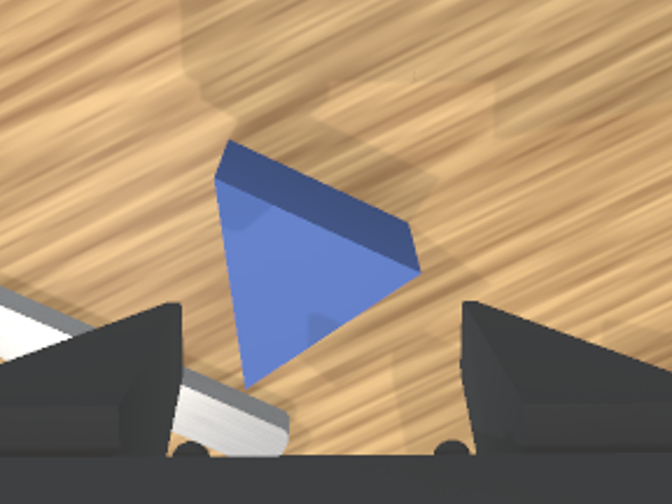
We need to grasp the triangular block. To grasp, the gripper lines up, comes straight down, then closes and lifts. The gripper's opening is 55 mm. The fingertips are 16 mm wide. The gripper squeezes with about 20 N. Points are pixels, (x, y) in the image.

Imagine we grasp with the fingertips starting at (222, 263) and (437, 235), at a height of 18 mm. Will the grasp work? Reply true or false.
true
